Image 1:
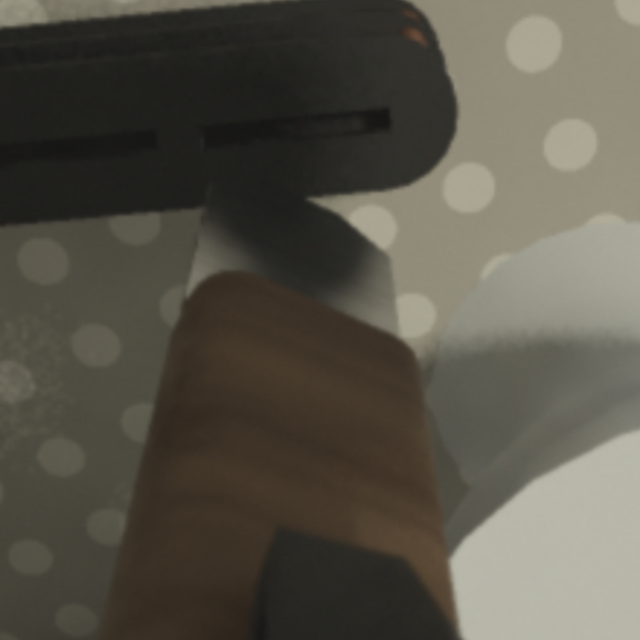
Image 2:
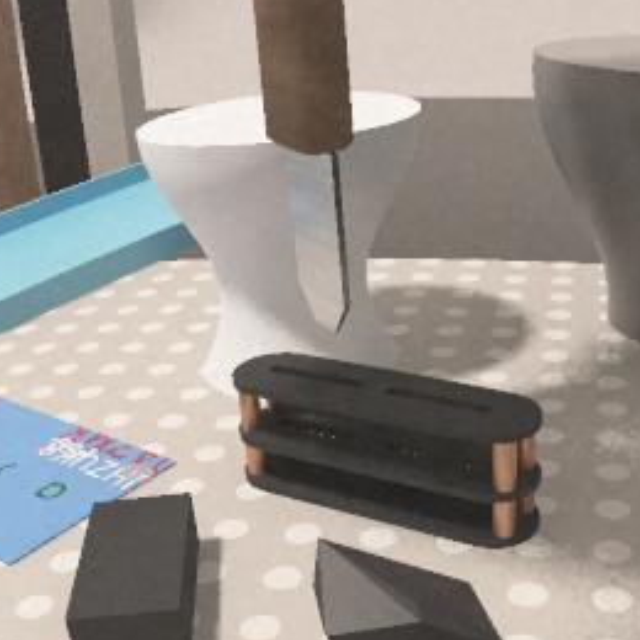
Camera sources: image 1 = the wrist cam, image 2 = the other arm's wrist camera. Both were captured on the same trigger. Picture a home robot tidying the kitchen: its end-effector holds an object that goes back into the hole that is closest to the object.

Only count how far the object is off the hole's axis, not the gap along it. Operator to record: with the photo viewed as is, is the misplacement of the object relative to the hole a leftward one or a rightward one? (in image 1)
Rightward
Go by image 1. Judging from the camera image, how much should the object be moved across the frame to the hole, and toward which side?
1 mm toward the left
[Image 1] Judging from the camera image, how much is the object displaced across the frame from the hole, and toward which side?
1 mm toward the right
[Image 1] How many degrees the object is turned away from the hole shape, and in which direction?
31.3° clockwise
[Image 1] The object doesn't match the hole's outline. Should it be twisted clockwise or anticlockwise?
anticlockwise
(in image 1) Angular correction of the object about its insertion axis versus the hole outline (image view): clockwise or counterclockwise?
counterclockwise
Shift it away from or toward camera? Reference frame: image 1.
Toward
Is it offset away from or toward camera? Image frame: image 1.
Away
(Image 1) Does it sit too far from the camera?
Yes.
